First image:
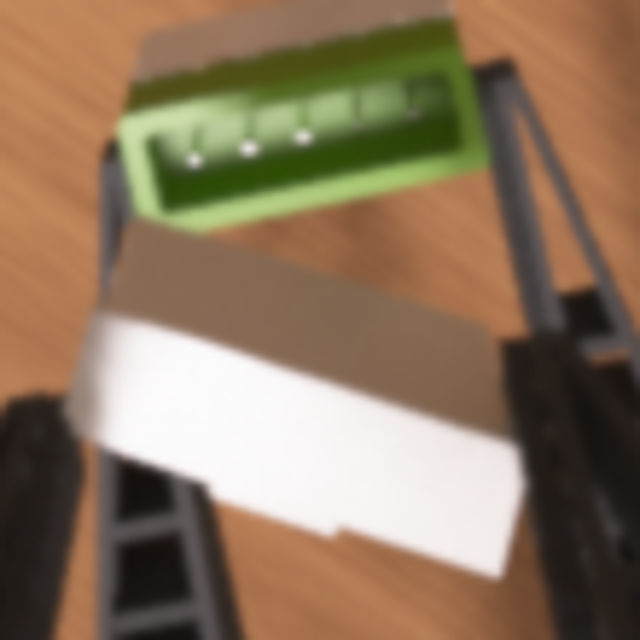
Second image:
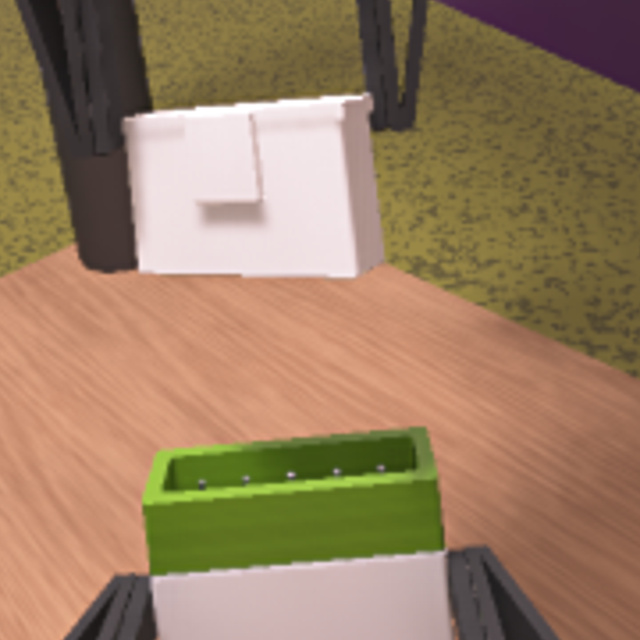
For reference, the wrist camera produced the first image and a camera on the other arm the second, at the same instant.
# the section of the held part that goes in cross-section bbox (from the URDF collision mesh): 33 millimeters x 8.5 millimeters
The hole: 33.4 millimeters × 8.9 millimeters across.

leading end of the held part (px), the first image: [298, 314]
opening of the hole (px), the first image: [303, 143]
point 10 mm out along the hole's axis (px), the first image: [304, 190]
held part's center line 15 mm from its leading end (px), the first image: [293, 401]
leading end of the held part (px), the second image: [257, 268]
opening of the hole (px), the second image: [290, 463]
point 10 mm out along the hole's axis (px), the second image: [281, 389]
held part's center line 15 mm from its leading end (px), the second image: [244, 151]
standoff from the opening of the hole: 27.2 mm
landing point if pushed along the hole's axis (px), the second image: [280, 474]
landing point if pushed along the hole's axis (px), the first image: [297, 168]

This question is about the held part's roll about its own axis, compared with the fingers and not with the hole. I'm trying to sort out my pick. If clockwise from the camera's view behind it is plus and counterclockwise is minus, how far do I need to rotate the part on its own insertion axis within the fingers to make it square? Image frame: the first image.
-23°

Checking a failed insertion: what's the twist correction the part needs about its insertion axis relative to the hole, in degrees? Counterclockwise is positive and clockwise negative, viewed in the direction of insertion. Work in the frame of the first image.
28°

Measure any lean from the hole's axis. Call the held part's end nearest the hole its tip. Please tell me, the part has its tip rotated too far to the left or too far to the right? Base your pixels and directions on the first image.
Too far to the right.

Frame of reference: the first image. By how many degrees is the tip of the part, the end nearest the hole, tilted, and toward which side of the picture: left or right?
2° to the right

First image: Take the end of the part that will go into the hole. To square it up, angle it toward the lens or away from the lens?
Toward the lens

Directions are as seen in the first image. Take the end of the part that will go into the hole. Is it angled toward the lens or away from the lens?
Away from the lens

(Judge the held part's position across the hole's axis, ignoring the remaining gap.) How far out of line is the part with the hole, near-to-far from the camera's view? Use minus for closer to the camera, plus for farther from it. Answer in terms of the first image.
+2.6 mm
